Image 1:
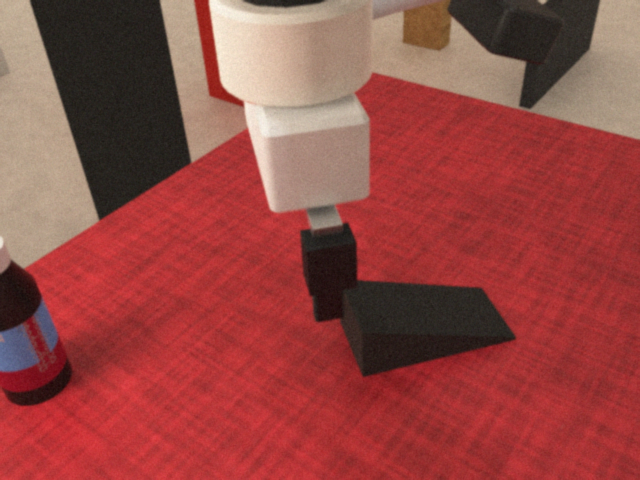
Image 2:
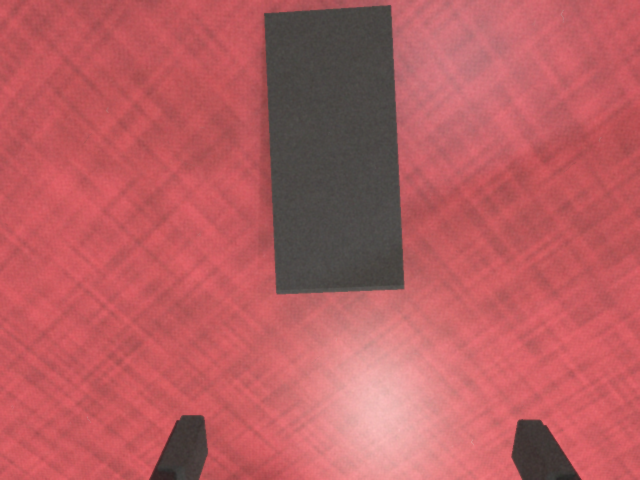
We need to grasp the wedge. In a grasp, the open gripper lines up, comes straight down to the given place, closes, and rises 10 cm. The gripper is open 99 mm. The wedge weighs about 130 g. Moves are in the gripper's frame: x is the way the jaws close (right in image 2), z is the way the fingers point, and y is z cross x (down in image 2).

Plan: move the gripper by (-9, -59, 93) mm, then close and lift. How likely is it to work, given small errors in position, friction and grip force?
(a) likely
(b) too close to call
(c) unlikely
a

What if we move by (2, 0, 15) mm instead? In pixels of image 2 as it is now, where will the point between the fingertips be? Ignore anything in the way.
(362, 404)

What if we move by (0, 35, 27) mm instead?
(352, 456)

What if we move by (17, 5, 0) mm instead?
(409, 448)

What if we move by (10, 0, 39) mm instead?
(377, 365)

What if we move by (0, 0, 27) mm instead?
(354, 383)

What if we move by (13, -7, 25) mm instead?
(390, 371)

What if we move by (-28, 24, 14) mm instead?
(280, 459)

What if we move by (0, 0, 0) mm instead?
(359, 435)
